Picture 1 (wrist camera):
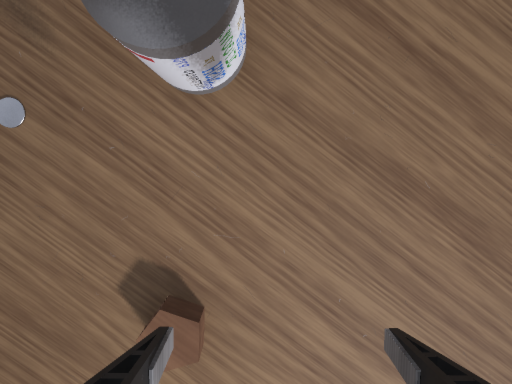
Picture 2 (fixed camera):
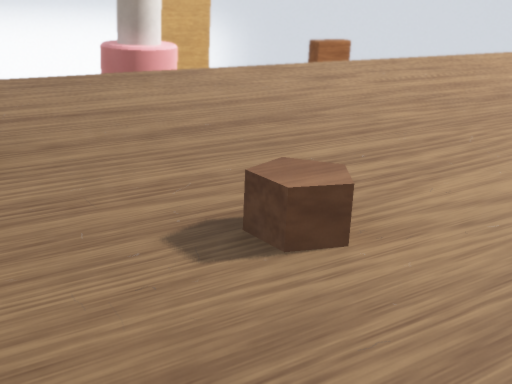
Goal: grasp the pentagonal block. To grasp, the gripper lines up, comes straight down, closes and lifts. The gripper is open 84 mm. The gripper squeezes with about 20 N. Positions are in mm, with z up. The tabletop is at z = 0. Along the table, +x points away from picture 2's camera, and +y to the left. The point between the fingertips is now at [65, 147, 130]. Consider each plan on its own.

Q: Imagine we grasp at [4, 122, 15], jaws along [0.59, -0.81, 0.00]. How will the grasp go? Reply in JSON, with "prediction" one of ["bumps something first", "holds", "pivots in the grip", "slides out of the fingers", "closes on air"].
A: {"prediction": "slides out of the fingers"}

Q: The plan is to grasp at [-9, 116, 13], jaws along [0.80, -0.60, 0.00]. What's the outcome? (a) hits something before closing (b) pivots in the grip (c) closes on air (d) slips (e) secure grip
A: e

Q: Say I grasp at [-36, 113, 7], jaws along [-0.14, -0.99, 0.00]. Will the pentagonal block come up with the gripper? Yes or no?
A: No

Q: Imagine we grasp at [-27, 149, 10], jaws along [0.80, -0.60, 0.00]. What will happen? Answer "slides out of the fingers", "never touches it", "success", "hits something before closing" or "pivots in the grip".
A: hits something before closing

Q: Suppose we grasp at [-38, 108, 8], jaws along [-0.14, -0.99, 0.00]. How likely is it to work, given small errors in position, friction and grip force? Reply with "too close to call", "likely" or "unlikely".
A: unlikely

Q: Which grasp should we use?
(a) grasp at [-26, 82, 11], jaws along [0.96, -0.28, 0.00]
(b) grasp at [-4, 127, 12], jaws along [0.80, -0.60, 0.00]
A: (b)

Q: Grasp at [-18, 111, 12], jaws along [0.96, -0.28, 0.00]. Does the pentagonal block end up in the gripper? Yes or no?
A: Yes

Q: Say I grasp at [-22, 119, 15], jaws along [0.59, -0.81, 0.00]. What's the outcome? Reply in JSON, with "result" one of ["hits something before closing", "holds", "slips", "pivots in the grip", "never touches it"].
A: {"result": "holds"}

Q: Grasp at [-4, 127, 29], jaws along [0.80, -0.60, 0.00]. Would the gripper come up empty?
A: Yes.

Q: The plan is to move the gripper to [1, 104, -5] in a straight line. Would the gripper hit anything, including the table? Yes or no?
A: Yes

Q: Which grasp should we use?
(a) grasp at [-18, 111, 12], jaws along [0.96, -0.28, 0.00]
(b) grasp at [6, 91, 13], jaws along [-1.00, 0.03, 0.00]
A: (a)
